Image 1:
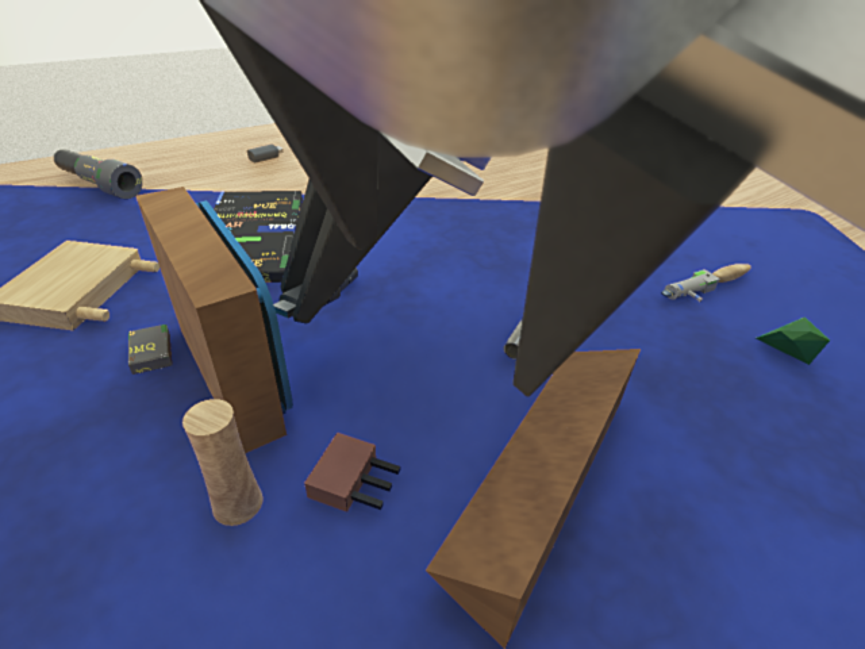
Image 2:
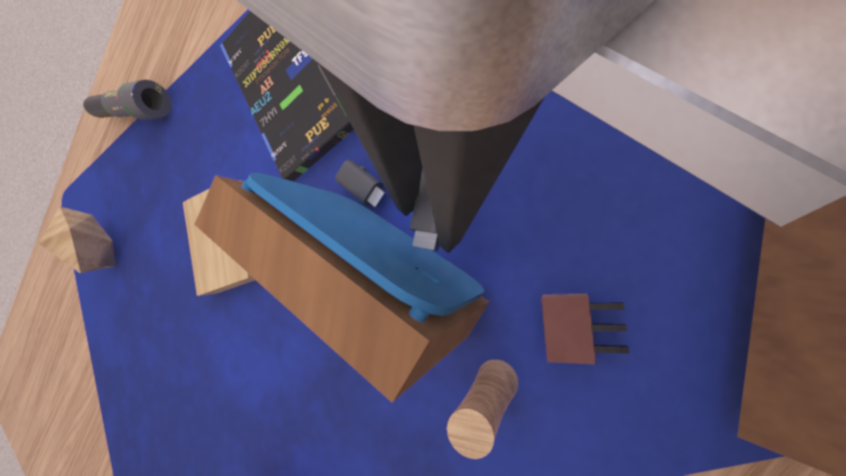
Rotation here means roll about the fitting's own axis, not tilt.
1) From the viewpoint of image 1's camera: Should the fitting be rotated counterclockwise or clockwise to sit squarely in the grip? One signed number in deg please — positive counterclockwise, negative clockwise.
-11

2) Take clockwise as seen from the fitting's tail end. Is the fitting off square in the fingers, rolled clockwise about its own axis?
yes

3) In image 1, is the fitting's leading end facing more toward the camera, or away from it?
toward

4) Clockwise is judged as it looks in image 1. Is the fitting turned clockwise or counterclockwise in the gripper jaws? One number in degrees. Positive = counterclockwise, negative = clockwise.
11
